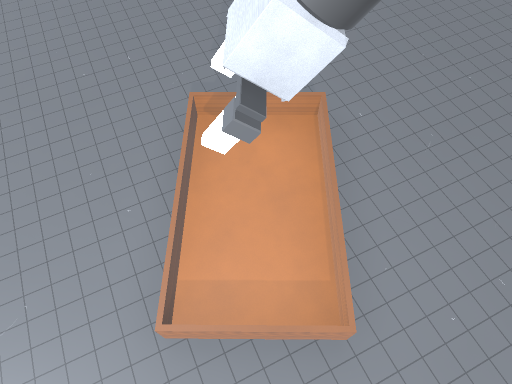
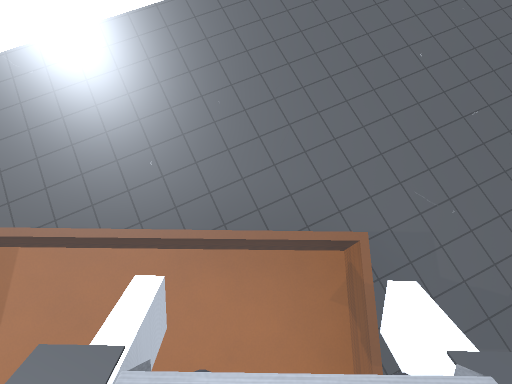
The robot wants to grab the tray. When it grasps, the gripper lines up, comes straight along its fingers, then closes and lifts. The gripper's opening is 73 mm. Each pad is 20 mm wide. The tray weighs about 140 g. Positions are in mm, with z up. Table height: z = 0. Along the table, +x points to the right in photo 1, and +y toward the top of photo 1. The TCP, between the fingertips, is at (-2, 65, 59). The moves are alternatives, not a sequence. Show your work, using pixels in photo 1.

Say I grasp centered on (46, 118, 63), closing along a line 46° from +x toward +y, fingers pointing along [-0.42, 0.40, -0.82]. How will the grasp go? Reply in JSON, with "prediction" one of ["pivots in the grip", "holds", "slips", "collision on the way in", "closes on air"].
Open fingertips: (245, 77) and (301, 36)
Their height above the table: 63 mm
Way in: clear.
Between the pads: nothing. They close 35 mm short of it.
Answer: {"prediction": "closes on air"}

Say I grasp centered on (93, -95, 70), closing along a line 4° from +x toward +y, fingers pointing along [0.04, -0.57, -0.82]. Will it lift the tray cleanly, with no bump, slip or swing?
Open fingertips: (305, 310) and (439, 300)
Their height above the table: 70 mm
Way in: clear.
Between the pads: nothing. They close 63 mm to the side of it.
Answer: No.

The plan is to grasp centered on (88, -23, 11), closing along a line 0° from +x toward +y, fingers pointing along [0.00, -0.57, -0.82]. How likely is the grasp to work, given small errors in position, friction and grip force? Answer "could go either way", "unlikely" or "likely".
Open fingertips: (284, 230) and (377, 230)
Their height above the table: 11 mm
Way in: clear.
The fingers overlap it by 29 mm from their tips.
Width at the pads: 3 mm
Once gripped, the pads press on it head-on.
Weight: about 140 g
Center of mass: (256, 201)
The pads can hold that.
Answer: likely
